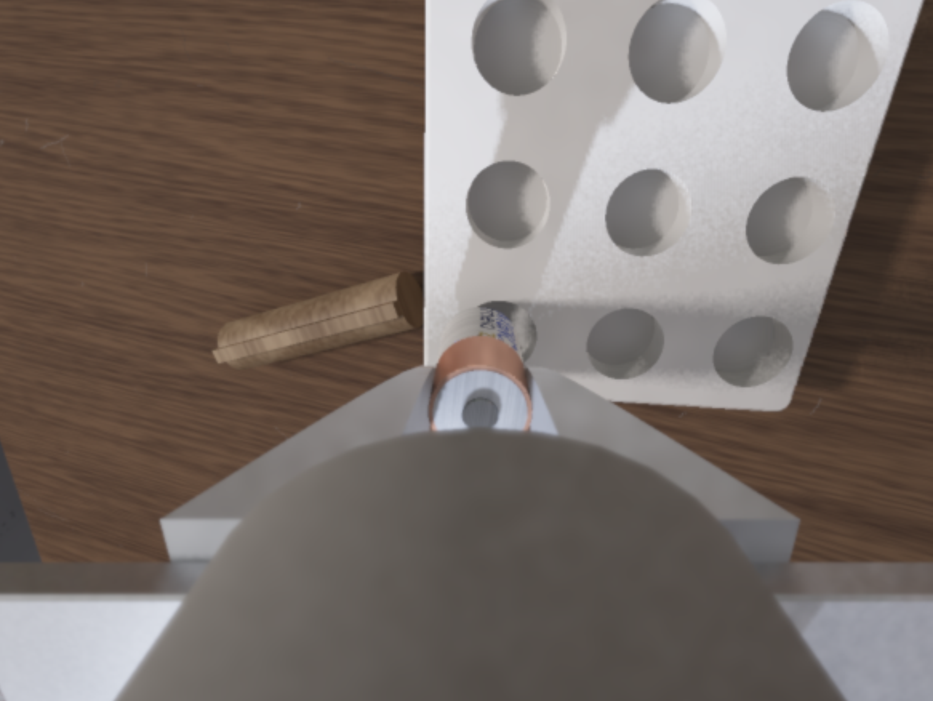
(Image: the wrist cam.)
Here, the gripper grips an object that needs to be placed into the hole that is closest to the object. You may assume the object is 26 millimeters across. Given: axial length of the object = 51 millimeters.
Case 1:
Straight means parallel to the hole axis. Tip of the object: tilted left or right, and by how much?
Left by 3°

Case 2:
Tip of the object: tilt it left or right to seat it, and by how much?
Right by 3°

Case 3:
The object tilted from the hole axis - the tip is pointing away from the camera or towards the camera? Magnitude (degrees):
1 degree away

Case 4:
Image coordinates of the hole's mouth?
(498, 337)

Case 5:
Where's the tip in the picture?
(479, 344)

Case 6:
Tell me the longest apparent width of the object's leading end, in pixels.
77

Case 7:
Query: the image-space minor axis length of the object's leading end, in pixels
72

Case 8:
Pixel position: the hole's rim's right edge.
(536, 340)

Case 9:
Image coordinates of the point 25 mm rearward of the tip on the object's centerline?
(479, 373)

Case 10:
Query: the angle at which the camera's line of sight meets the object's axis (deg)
20

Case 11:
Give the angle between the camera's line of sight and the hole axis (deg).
20

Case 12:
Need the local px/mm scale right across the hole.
2.9

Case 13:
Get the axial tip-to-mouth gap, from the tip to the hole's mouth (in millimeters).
7.3

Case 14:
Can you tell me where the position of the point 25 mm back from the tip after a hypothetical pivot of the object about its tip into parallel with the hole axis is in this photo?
(475, 375)

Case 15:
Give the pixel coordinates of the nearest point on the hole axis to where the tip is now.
(498, 344)

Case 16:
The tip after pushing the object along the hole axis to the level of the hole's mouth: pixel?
(480, 336)
